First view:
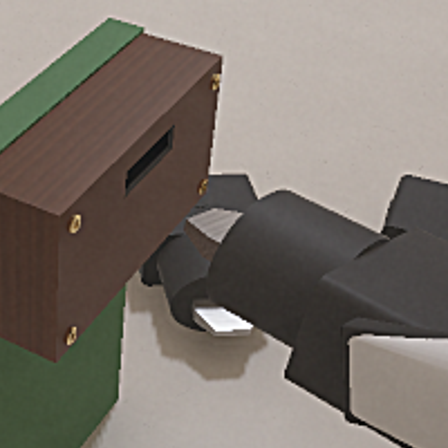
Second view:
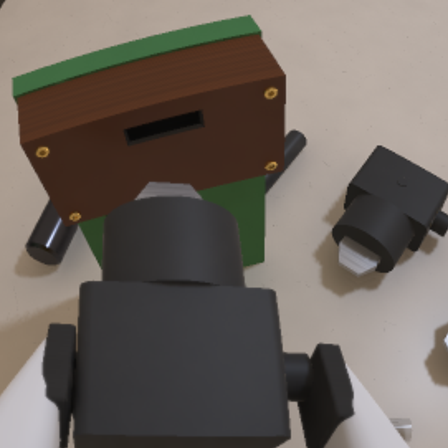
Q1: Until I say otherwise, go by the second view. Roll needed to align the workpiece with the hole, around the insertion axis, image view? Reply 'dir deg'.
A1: ccw 15.9

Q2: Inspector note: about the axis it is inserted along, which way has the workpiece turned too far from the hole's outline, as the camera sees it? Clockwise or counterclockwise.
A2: clockwise

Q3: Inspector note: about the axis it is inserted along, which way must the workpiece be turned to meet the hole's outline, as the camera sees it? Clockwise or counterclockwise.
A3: counterclockwise

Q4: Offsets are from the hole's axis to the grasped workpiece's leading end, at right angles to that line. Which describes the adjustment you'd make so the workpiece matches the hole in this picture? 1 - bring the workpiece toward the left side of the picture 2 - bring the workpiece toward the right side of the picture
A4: 2

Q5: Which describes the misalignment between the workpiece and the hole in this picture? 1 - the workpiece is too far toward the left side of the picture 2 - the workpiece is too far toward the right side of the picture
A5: 1

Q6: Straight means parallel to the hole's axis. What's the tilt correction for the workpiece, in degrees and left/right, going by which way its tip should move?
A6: 10.4° left

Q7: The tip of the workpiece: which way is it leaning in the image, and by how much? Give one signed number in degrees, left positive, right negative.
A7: -10.4°

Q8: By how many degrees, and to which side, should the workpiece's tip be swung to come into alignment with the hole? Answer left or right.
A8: 10.4 degrees, left

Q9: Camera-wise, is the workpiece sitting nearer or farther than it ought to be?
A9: farther
